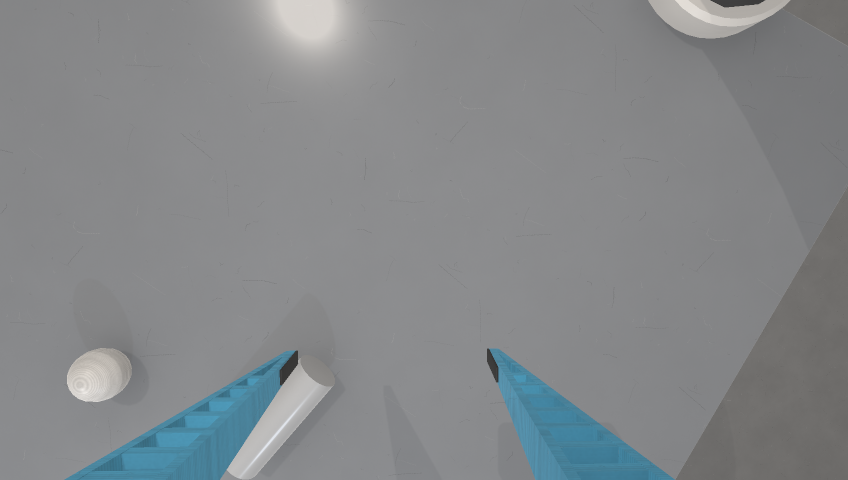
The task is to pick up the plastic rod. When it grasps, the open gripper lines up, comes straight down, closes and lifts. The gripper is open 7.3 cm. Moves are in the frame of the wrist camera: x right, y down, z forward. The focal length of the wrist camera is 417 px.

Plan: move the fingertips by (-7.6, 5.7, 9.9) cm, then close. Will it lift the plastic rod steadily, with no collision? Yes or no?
Yes
